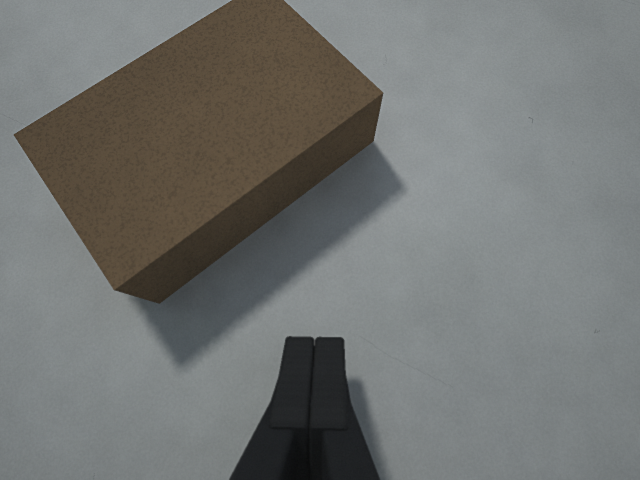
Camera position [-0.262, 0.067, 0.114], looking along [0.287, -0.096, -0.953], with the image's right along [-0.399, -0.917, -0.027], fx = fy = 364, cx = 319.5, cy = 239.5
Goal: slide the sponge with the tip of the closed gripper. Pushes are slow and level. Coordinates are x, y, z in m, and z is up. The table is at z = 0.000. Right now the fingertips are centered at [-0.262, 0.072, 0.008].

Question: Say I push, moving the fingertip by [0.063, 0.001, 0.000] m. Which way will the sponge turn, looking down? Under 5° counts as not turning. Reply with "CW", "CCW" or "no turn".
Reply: no turn
